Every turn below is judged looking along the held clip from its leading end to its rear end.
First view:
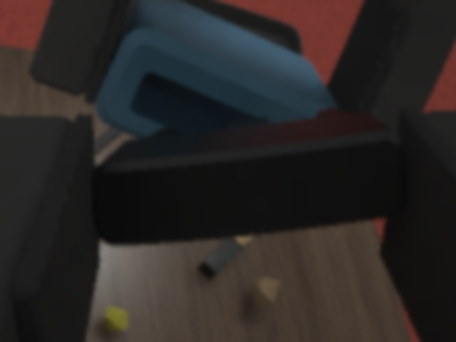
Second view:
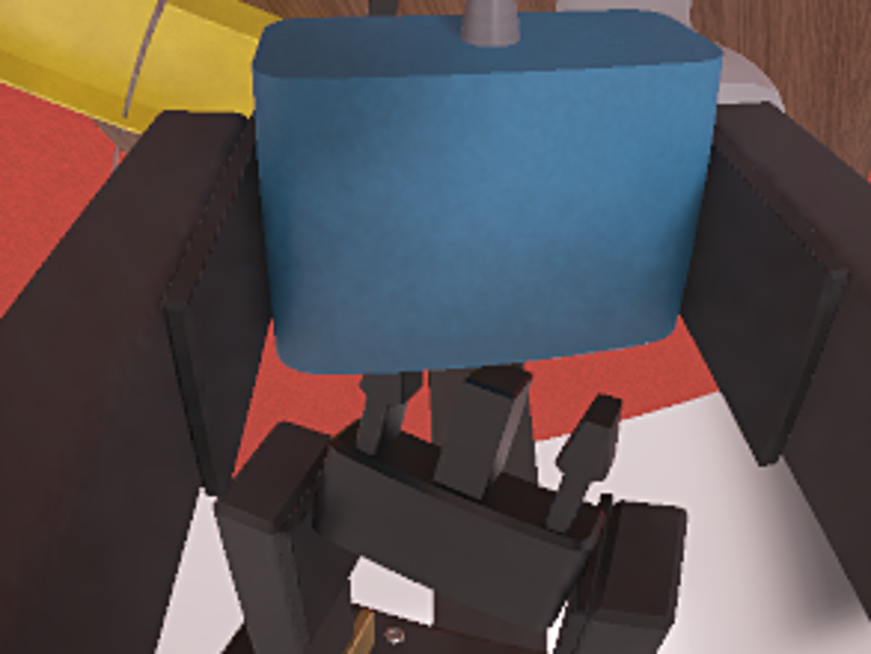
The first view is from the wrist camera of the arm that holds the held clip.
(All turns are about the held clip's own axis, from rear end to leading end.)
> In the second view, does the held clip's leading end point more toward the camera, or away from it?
toward
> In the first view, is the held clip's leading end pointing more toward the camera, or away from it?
away
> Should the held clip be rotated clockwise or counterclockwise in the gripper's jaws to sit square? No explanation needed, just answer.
counterclockwise
